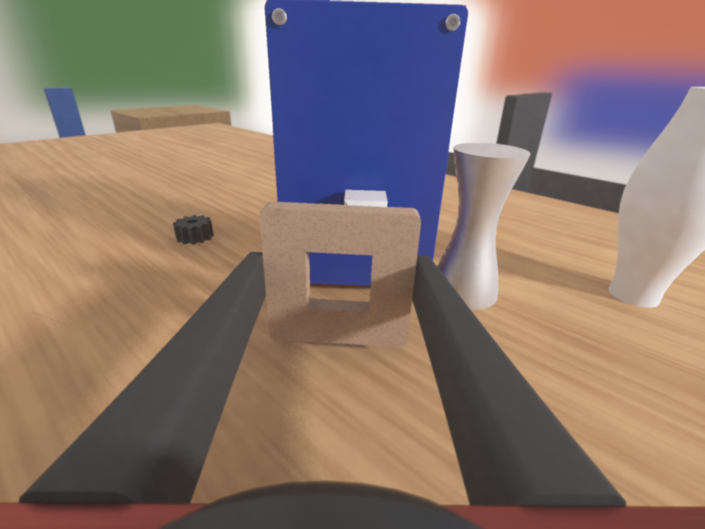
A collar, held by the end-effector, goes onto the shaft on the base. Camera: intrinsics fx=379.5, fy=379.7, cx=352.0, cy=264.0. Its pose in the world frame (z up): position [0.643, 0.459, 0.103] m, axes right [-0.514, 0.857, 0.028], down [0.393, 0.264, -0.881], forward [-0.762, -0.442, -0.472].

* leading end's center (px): (340, 273)
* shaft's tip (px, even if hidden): (365, 222)
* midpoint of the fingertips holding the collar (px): (339, 273)
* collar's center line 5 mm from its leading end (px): (339, 279)
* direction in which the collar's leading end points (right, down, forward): [0.06, -0.44, 0.90]
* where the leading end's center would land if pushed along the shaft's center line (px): (342, 251)
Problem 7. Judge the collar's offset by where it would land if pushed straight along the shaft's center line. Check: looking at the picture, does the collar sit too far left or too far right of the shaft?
Too far left
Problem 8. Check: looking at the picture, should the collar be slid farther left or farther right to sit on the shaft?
Farther right
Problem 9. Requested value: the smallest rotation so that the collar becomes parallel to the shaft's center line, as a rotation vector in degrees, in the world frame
[-1, 2, 3]
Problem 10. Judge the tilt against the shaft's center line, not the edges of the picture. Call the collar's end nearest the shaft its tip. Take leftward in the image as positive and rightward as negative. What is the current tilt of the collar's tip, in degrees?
-3°
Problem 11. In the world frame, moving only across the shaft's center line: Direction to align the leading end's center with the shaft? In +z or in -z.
+z
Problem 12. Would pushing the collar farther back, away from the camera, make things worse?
Yes
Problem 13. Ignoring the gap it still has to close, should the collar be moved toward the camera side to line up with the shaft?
Yes
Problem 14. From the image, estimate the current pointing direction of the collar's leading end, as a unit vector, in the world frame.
[-0.89, -0.46, -0.03]
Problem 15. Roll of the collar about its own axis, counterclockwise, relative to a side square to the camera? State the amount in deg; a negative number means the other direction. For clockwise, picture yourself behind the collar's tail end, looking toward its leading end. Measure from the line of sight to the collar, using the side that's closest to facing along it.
9
